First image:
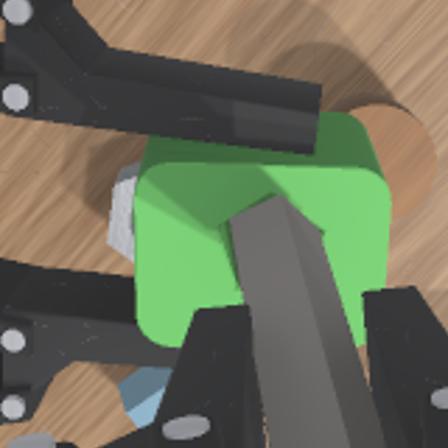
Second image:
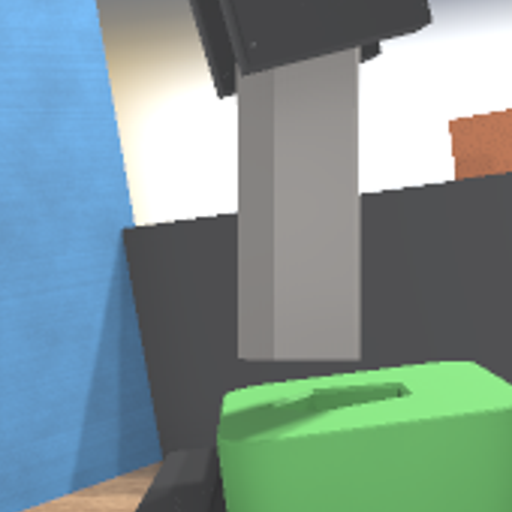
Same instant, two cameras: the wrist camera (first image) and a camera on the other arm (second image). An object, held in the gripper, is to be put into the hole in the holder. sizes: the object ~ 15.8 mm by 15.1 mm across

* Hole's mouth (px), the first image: (269, 246)
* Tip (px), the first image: (271, 236)
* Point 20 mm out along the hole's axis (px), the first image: (272, 292)
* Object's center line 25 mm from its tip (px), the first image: (290, 314)
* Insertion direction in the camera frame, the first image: [-0.07, -0.40, 0.91]
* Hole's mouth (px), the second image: (340, 396)
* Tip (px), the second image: (303, 359)
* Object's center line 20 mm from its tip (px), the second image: (303, 199)
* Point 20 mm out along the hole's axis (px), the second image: (320, 239)
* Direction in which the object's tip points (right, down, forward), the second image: [-0.01, 1.00, 0.06]
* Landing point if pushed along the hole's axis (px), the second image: (308, 400)
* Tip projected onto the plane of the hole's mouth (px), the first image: (270, 225)
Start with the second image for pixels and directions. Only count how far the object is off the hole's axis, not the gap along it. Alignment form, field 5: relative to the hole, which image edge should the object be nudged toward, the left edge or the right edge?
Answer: Right edge
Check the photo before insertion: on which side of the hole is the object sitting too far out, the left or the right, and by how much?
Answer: The left, 4.1 mm
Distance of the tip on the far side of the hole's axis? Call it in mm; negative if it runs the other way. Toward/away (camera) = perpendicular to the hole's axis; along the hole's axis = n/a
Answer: -0.1
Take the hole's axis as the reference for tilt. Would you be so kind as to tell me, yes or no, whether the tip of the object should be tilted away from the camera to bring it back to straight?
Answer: Yes
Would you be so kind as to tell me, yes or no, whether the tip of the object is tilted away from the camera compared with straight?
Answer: No
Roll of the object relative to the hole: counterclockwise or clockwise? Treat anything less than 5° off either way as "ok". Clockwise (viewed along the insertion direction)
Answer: Clockwise
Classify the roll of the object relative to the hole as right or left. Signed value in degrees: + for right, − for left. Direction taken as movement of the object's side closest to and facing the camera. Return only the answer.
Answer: -9
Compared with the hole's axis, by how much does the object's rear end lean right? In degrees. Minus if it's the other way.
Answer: 7
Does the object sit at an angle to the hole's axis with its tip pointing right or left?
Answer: Left
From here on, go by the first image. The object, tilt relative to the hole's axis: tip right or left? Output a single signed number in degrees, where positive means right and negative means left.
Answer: -5
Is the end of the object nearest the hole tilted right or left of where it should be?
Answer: left
